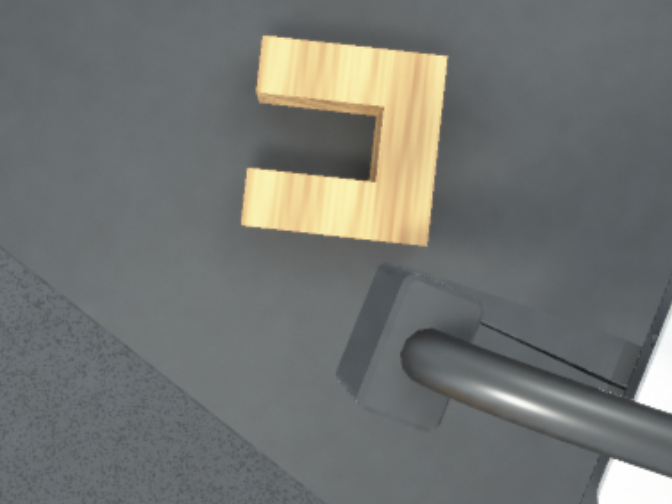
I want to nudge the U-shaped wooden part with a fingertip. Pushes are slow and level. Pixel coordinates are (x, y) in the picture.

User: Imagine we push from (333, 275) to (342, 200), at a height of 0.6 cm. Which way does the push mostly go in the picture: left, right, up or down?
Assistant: up

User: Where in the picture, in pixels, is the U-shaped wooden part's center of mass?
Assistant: (352, 144)

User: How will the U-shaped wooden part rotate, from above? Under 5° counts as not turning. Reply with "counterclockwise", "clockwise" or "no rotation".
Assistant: no rotation
